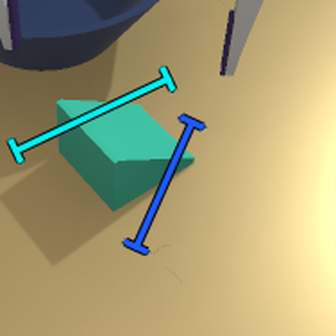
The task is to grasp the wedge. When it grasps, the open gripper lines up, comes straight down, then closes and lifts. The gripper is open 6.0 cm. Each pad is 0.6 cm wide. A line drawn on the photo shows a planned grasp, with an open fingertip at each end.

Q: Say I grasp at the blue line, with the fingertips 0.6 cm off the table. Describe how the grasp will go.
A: It slips out of the fingers as they lift.
